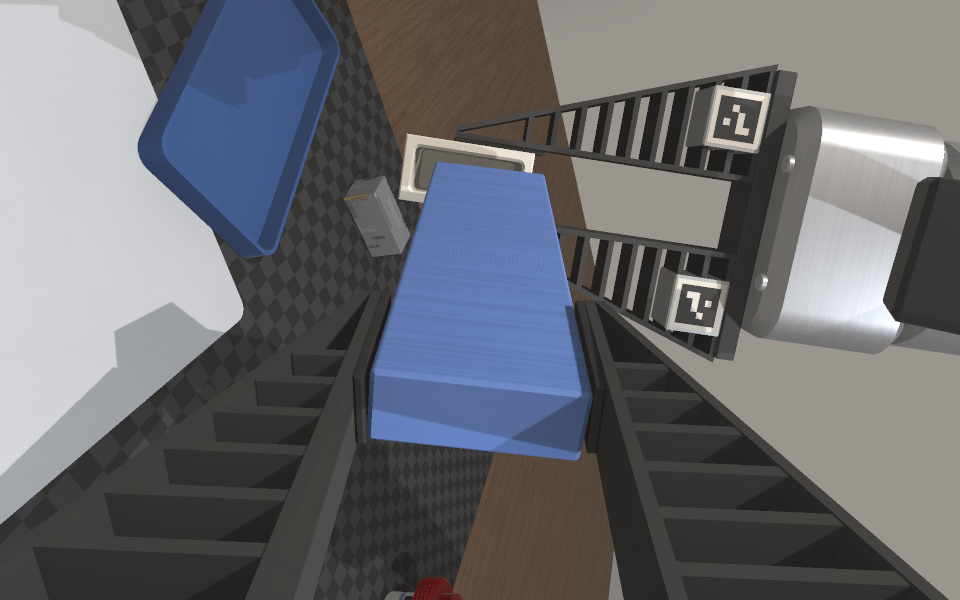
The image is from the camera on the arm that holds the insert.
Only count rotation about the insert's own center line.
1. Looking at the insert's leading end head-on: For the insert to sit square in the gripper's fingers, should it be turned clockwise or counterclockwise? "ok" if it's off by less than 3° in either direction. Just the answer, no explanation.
Clockwise
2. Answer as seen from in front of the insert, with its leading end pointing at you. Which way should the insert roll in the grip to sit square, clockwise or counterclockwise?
Clockwise
